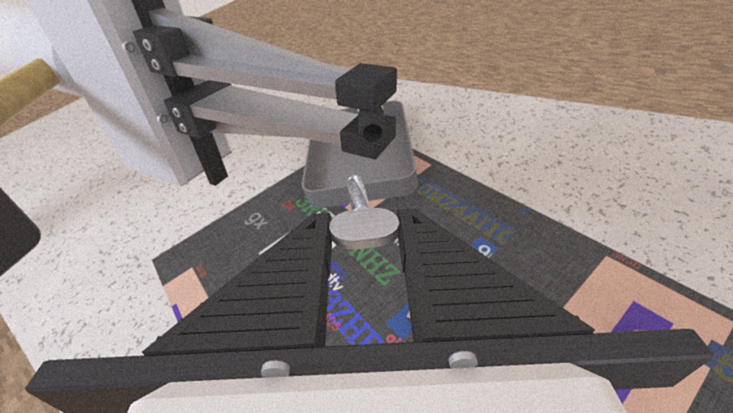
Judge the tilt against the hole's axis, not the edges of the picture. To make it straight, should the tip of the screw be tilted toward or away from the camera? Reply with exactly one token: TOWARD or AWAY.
TOWARD

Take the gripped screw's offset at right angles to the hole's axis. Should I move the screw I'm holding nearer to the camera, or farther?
I should move it nearer.

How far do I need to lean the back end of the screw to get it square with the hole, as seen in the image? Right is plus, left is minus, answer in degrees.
-6°

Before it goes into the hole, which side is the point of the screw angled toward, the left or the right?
It's angled toward the left.

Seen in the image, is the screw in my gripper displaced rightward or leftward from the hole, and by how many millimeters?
Leftward, 6.9 mm
